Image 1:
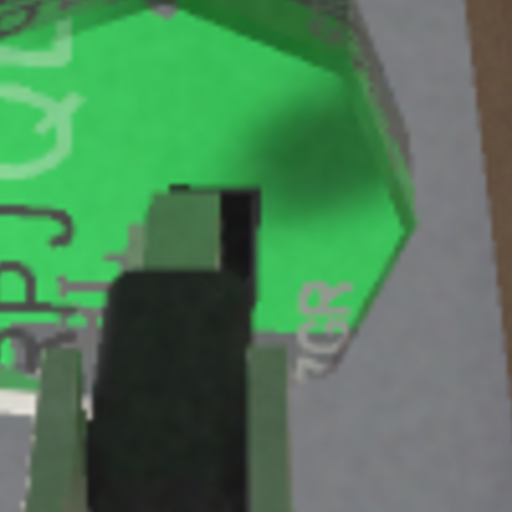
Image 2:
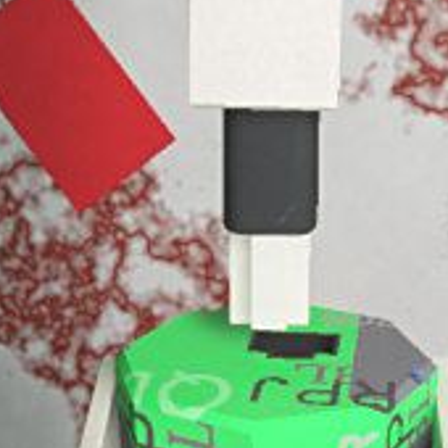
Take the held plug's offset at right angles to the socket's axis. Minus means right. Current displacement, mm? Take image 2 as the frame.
4 mm
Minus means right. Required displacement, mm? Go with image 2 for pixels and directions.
-4 mm
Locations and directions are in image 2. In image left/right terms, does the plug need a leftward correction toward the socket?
No
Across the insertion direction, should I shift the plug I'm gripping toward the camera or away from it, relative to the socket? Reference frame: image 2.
I should shift it away from the camera.
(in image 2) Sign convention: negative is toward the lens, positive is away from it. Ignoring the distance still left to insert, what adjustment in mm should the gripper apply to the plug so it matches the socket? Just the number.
2
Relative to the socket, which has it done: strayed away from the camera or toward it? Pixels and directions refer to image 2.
toward
